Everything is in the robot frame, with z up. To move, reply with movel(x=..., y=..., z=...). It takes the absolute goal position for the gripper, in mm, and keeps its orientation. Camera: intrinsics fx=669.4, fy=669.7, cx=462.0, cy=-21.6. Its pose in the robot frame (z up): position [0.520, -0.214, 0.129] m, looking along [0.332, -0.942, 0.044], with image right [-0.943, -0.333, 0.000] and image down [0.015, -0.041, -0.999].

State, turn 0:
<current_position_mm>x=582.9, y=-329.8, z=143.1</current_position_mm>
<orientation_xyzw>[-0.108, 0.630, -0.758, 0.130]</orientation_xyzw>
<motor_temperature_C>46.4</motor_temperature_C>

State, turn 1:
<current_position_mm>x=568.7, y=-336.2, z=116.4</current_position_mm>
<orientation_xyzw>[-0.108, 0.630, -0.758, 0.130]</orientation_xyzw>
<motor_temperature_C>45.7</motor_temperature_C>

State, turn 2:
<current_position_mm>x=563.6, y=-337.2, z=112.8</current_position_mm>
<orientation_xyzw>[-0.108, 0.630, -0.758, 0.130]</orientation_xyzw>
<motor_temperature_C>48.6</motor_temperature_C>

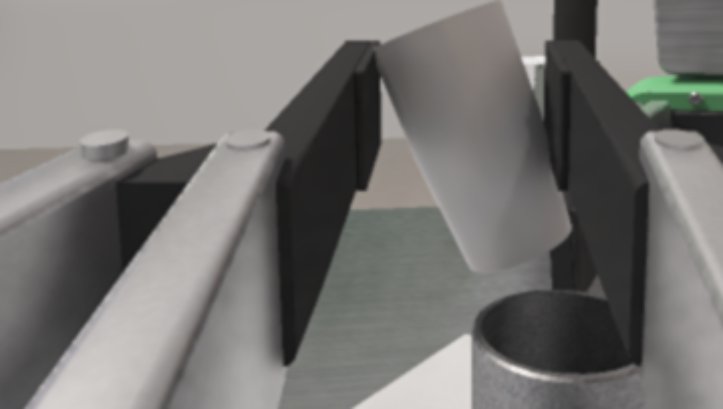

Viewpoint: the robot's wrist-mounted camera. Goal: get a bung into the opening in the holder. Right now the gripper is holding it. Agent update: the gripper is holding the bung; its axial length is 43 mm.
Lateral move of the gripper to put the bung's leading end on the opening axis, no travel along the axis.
movel(x=552.1, y=-320.3, z=112.8)
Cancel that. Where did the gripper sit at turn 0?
x=582.9, y=-329.8, z=143.1
